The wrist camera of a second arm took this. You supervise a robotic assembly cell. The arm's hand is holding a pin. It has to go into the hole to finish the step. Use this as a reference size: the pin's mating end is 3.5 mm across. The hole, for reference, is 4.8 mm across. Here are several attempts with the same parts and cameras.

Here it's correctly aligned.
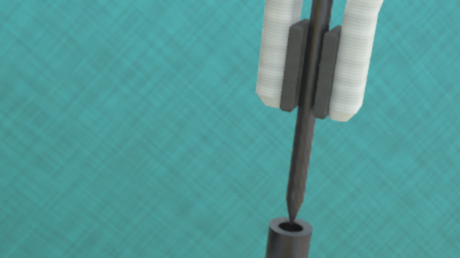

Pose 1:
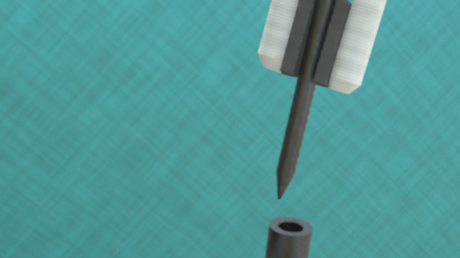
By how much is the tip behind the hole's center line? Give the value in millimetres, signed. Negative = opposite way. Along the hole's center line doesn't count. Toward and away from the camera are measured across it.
0.0
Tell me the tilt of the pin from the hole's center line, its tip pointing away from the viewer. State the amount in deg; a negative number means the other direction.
-4
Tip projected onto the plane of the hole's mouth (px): [275, 224]

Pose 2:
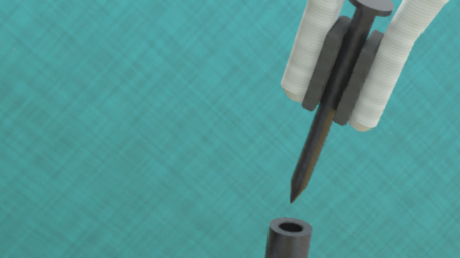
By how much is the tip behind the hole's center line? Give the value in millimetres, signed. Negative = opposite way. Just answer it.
+4.9
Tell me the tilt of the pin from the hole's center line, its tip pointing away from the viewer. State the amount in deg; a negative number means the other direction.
+15
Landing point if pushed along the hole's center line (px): [289, 215]
